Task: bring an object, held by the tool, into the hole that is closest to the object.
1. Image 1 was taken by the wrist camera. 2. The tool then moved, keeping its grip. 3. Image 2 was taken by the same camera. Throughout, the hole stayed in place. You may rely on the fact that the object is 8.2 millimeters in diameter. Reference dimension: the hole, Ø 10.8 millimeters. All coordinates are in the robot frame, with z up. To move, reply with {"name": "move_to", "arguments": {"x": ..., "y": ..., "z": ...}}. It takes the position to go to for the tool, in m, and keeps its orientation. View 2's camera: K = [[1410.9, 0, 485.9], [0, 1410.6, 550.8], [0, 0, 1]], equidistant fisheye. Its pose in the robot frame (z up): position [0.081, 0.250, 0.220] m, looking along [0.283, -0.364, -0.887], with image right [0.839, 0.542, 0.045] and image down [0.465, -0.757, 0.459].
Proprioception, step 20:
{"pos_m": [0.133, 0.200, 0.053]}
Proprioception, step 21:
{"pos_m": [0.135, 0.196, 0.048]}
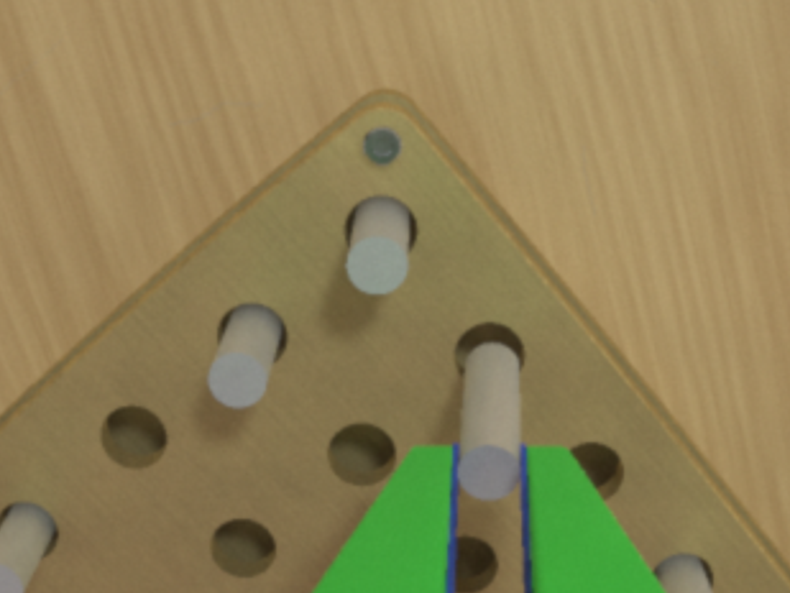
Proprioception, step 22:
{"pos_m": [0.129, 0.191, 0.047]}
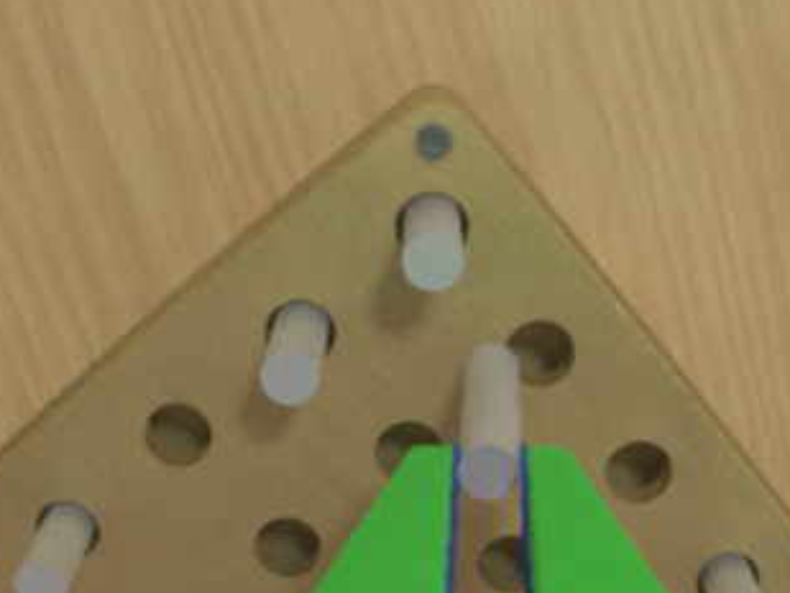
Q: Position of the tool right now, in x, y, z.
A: [0.129, 0.191, 0.047]
